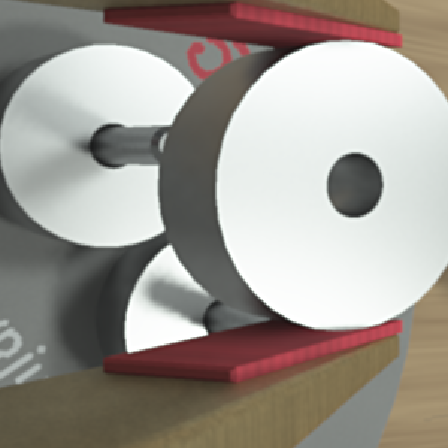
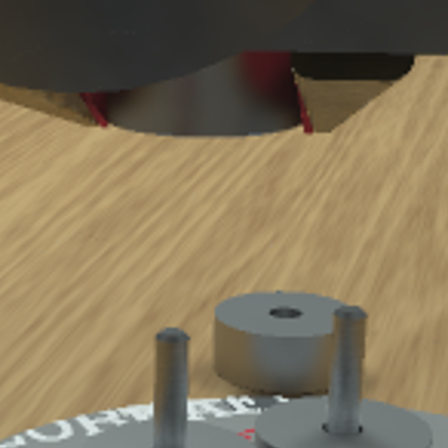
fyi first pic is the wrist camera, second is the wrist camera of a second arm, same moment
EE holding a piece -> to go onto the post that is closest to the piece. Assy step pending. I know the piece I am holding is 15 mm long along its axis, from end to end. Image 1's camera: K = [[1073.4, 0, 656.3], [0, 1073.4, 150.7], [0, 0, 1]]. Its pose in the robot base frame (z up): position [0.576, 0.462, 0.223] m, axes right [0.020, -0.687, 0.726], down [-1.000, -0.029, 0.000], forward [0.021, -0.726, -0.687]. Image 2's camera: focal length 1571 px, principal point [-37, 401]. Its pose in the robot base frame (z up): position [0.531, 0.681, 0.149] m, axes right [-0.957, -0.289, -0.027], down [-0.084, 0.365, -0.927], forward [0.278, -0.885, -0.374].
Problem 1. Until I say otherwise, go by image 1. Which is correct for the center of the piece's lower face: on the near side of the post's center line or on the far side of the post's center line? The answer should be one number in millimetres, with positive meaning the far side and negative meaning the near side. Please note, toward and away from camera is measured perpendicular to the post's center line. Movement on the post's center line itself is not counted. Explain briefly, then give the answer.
Image 1: leading end at [291, 182], post at [174, 145]
Image 2: leading end at [204, 120], post at [172, 331]
Let g be the gap along the axis, d the offset away from image 1's camera, and s the offset downward in image 1
s ≈ 5.3 mm
In image 1 it looks 14.5 mm out along the axis: 0.38 g + 0.92 d - 0.03 s = 14.5
In image 2 it looks 39.2 mm out along the axis: 0.94 g + 0.33 d - 0.05 s = 39.2
Solving: g = 42.6 mm, d = -1.6 mm
=> -1.6
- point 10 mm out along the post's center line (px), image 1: [200, 145]
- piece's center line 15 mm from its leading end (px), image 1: [353, 185]
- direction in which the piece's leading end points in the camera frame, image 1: [-0.75, 0.00, 0.66]
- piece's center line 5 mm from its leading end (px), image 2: [205, 92]
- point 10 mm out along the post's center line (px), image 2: [173, 283]
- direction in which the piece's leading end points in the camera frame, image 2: [0.02, 0.94, 0.34]
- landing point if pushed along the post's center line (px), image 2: [197, 336]
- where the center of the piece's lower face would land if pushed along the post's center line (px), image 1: [163, 177]
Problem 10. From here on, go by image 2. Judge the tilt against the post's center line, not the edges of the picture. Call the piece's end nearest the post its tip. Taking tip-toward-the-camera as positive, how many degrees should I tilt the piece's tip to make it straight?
-2 degrees
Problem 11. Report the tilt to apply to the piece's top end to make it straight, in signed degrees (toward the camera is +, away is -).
+2°
